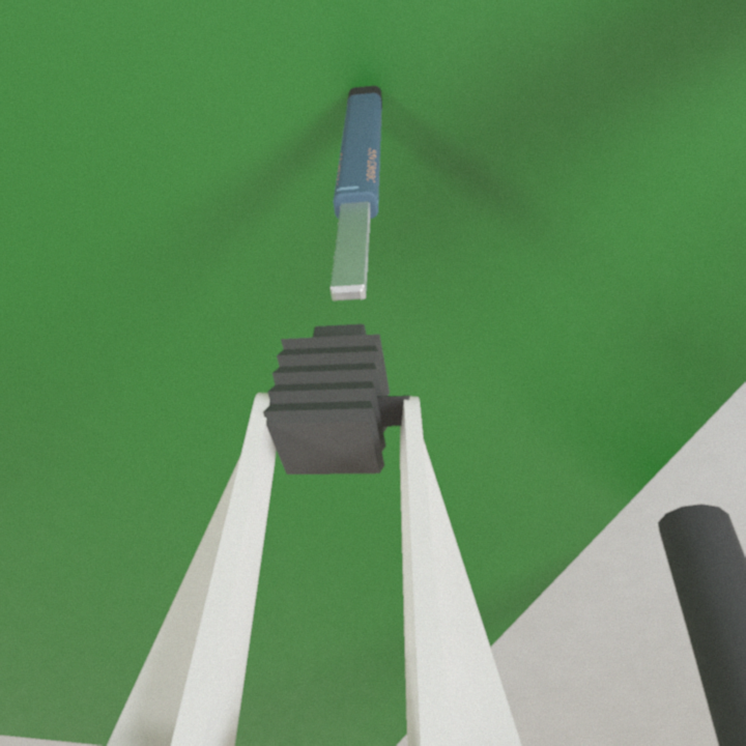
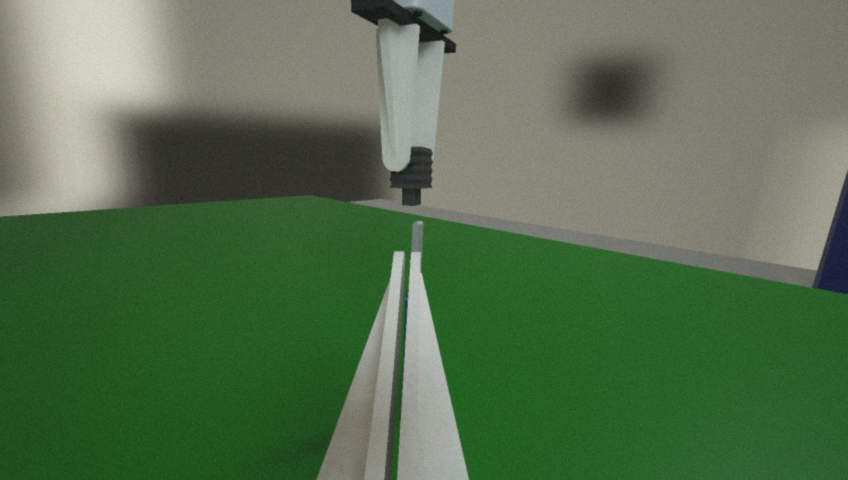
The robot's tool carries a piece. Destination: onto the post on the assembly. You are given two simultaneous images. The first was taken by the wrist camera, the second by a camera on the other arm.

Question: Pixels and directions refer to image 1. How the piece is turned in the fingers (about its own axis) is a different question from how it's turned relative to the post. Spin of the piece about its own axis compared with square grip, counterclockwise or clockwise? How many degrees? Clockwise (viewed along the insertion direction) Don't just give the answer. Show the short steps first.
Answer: Across its leading end, its midline runs from [317, 337] to [366, 335]
Square in the fingers, that would run from [316, 334] to [367, 338]
So it's rolled about 9° counterclockwise
Answer: Counterclockwise, 9°
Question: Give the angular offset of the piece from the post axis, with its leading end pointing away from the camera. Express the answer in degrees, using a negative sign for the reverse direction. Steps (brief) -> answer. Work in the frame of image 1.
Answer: Leading end at [341, 336]
30 mm back along its center line: [327, 429]
If it were straight, that would be at [333, 424]
The difference has a component of 5.9 px away from the camera
At about 2.95 px/mm, that's 5.9 / 2.95 = 2.0 mm
Its tail end leans asin(2.0 / 30) = 4° that way, so its leading end points towards the camera
Answer: -4
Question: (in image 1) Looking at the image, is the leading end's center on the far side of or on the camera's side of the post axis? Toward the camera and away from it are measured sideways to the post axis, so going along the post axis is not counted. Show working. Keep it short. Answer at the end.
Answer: Image 1: leading end at [341, 336], post at [347, 295]
Image 2: leading end at [411, 205], post at [418, 221]
Let g be the gap along the axis, d the offset away from image 1's camera, and s the offset to the right in image 1
s ≈ -0.6 mm
In image 1 it looks 10.5 mm out along the axis: 0.6 g + 0.8 d = 10.5
In image 2 it looks 10.3 mm out along the axis: 0.98 g + 0.09 d - 0.16 s = 10.3
Solving: g = 9.9 mm, d = 5.7 mm
Answer: Far side
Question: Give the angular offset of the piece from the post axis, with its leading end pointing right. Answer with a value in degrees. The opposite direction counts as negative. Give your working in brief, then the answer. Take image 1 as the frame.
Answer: Leading end at [341, 336]
30 mm back along its center line: [327, 429]
If it were straight, that would be at [333, 424]
The difference has a component of 5.4 px left
At about 4.5 px/mm, that's 5.4 / 4.5 = 1.2 mm
Its tail end leans asin(1.2 / 30) = 2° that way, so its leading end points right
Answer: 2
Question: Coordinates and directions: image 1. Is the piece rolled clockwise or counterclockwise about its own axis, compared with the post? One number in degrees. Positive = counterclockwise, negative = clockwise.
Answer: 2
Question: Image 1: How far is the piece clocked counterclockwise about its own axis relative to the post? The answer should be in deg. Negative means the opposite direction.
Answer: 2
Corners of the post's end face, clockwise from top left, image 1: [332, 291], [361, 289], [363, 299], [334, 301]
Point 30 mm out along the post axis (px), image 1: [340, 374]
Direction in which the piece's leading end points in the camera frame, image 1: [0.08, -0.74, 0.67]
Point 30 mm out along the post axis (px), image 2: [420, 173]
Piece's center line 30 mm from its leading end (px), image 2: [411, 157]
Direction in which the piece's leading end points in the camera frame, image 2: [-0.01, 0.99, 0.16]
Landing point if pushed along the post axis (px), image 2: [410, 220]
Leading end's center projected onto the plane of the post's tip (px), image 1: [344, 312]
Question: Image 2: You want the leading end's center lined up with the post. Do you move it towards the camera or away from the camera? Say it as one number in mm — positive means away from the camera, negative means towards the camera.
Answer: -3.5
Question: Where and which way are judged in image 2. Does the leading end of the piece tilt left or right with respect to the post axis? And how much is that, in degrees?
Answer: Right, 2°
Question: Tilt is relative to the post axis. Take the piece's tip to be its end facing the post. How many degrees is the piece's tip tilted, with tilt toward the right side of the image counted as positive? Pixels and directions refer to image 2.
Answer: 2°
